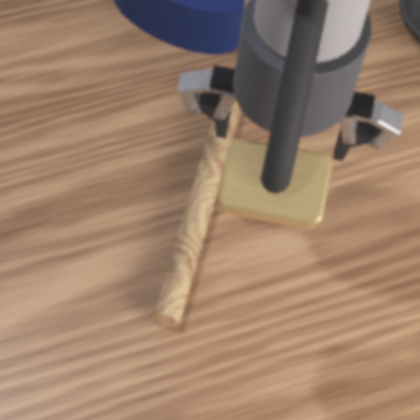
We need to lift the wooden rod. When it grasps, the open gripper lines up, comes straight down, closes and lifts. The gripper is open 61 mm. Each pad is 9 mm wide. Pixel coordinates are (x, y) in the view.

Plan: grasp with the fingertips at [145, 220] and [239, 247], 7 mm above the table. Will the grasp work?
Yes.
